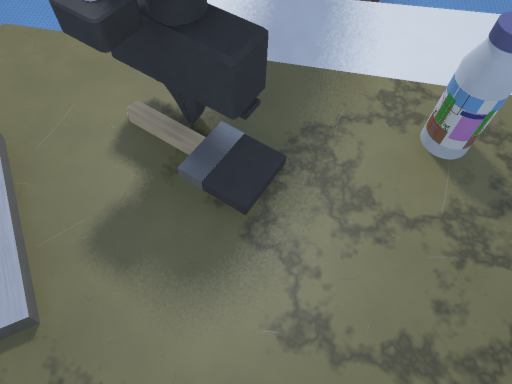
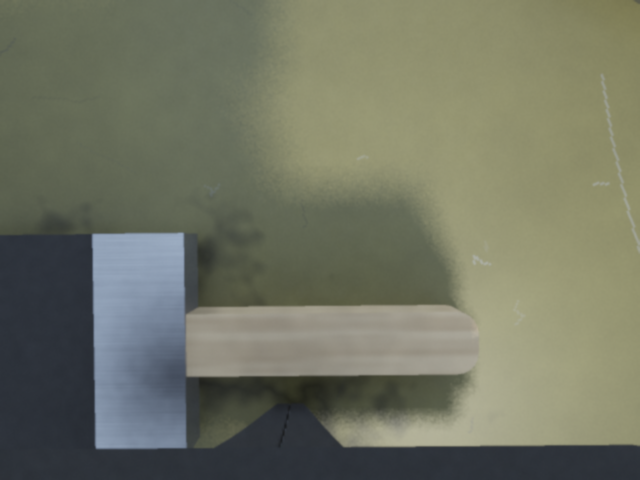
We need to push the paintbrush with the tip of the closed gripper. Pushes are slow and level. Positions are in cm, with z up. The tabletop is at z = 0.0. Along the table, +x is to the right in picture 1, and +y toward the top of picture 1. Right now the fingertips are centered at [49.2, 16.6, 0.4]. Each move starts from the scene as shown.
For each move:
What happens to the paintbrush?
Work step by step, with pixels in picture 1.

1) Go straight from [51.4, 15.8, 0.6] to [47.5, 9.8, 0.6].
Center of mass: [210, 153]
Path: [216, 122] to [167, 173]
Looking along the push, its line passes 1.8 cm right of the center of mass.
Pushing on the right turns it counterclockwise.
Answer: It slides, and turns counterclockwise by about 35° (seen from above).

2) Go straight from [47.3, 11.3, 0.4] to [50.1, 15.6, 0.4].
Center of mass: [210, 153]
Path: [167, 160] to [202, 124]
Looking along the push, its line passes 2.8 cm left of the center of mass.
Pushing on the left turns it clockwise.
Answer: It slides, and turns clockwise by about 30° (seen from above).

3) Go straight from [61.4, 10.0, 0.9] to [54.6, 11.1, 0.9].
Center of mass: [210, 153]
Path: [326, 172] to [248, 161]
Looking along the push, its line passes 0.4 cm left of the center of mass.
That leaves almost no lever to turn it.
Answer: It slides along with almost no turn.

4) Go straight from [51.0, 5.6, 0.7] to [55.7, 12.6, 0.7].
Center of mass: [210, 153]
Path: [205, 215] to [261, 148]
Looking along the push, its line passes 3.5 cm right of the center of mass.
Pushing on the right turns it counterclockwise.
Answer: It slides, and turns counterclockwise by about 40° (seen from above).

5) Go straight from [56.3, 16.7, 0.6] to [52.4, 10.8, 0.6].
Center of mass: [210, 153]
Path: [267, 116] to [224, 165]
Looking along the push, its line passes 1.8 cm left of the center of mass.
Pushing on the left turns it clockwise.
Answer: It slides, and turns clockwise by about 20° (seen from above).
